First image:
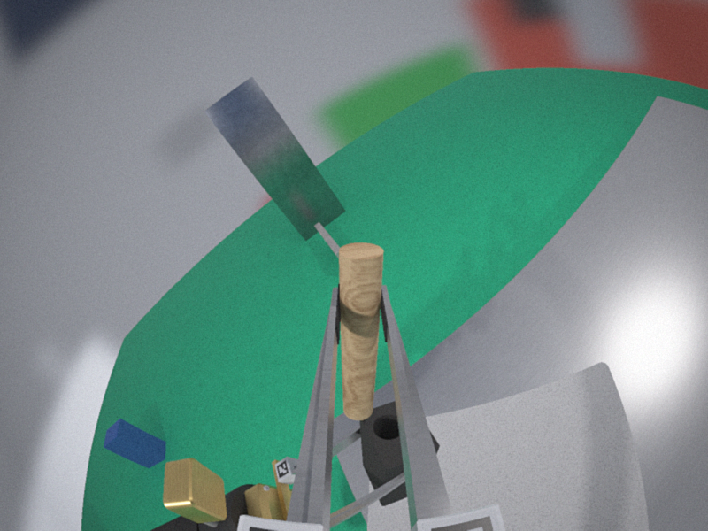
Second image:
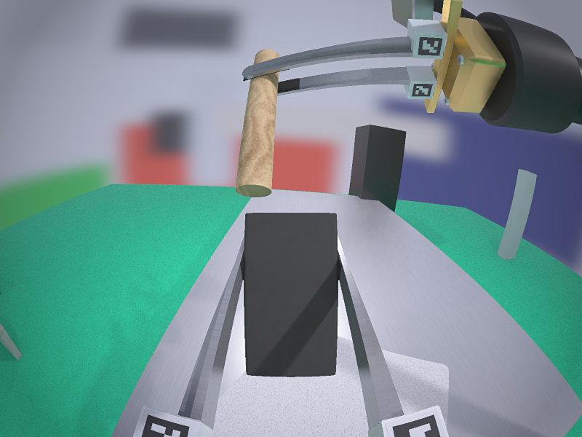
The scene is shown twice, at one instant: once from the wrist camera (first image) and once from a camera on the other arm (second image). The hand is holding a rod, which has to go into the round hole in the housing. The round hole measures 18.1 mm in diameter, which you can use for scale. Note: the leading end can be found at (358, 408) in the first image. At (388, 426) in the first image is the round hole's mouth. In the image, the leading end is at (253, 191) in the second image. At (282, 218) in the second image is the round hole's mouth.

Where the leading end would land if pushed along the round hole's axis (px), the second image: (252, 212)
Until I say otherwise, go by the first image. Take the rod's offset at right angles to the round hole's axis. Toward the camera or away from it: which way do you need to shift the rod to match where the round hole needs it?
Toward
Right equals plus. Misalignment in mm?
-17.4 mm
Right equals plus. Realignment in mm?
17.4 mm
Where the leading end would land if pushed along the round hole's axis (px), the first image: (358, 417)
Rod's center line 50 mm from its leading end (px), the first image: (359, 345)
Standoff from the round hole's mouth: 9.8 mm
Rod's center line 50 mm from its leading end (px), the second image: (261, 107)
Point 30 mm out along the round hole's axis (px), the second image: (282, 163)
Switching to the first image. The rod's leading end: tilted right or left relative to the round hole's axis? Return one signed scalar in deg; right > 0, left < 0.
-3.1
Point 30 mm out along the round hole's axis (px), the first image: (390, 396)
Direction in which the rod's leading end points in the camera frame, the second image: [-0.02, 0.97, -0.24]
